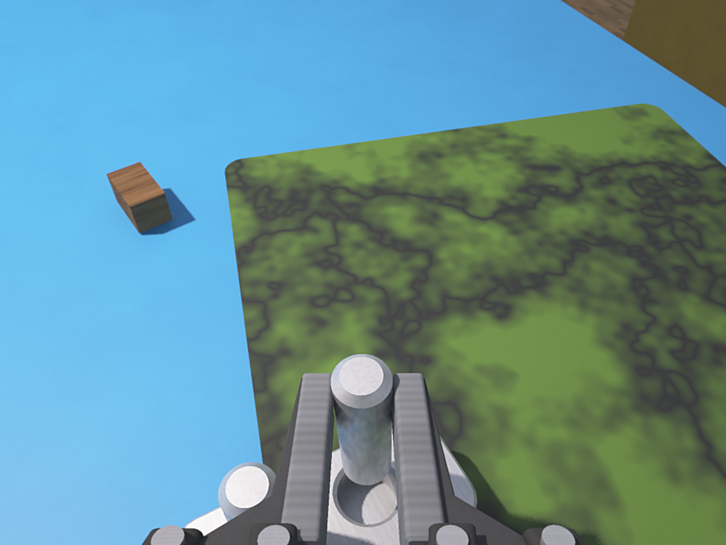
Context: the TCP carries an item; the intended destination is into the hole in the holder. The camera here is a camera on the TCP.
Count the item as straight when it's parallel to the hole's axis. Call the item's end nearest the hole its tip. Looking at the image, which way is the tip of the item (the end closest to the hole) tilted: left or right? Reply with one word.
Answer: right

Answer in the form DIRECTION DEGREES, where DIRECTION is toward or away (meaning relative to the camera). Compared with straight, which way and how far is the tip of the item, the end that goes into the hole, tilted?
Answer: away 3

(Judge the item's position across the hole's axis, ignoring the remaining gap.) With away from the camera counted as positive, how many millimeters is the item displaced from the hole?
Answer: 3.4 mm

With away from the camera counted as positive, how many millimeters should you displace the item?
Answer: -3.4 mm
